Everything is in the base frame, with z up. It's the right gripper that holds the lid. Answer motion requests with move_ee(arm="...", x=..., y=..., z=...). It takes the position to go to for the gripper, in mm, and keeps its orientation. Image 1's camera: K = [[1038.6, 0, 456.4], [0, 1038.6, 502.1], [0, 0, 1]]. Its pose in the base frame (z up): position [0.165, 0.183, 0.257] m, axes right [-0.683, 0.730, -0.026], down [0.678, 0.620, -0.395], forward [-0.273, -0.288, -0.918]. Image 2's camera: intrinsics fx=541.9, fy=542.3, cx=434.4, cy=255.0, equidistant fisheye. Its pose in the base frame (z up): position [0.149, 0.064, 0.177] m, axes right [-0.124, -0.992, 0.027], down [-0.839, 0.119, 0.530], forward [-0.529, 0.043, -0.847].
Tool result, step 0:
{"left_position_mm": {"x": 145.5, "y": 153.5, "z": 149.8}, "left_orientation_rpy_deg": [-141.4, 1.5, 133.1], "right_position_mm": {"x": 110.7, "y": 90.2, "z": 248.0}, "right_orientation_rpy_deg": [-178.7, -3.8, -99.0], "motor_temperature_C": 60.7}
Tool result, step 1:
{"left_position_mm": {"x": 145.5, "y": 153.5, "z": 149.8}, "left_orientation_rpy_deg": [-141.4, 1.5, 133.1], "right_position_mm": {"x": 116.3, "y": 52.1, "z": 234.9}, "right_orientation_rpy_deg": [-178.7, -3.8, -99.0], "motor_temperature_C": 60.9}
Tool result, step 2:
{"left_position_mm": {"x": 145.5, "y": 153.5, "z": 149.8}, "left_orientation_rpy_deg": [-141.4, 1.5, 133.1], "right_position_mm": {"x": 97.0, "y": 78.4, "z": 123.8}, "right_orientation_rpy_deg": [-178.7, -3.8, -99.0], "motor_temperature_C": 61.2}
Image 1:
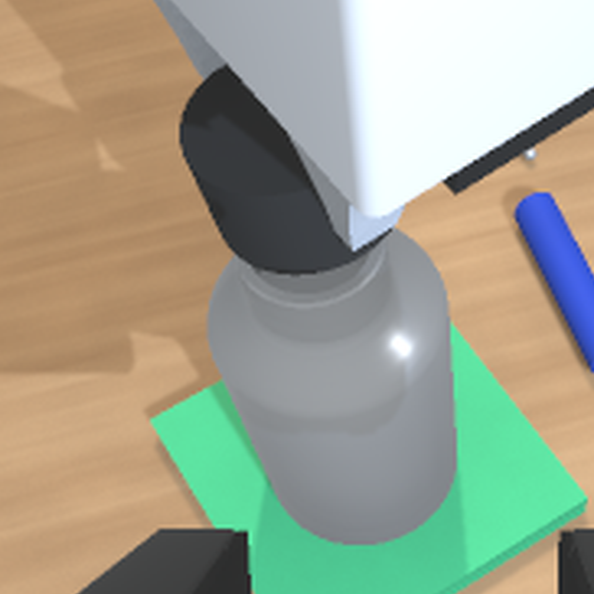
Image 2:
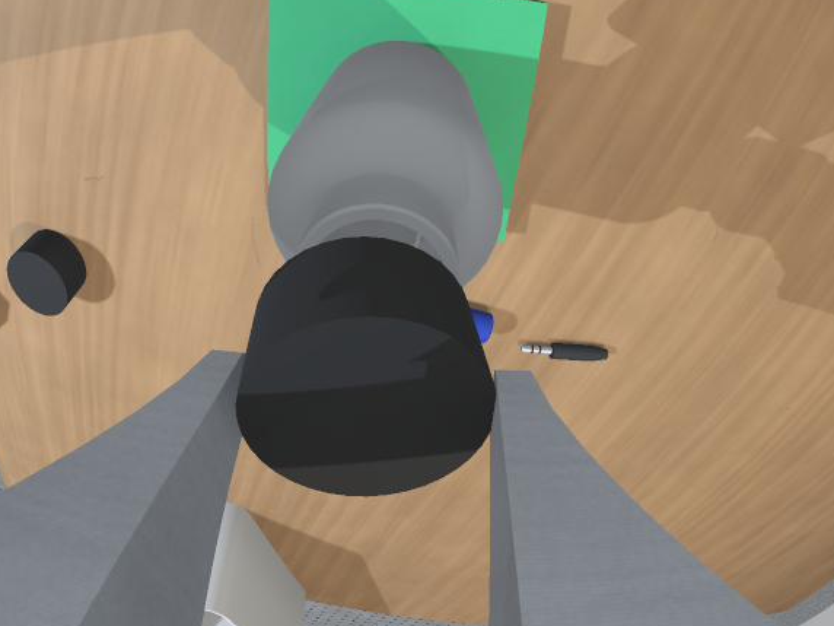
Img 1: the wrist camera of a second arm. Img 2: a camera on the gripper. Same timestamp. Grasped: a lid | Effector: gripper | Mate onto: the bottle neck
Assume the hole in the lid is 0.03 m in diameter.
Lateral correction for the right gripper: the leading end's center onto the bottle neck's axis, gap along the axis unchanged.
move_ee(arm="right", x=98.5, y=76.7, z=123.8)
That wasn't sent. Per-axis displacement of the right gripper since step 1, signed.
{"x": -19.3, "y": 26.3, "z": -111.1}
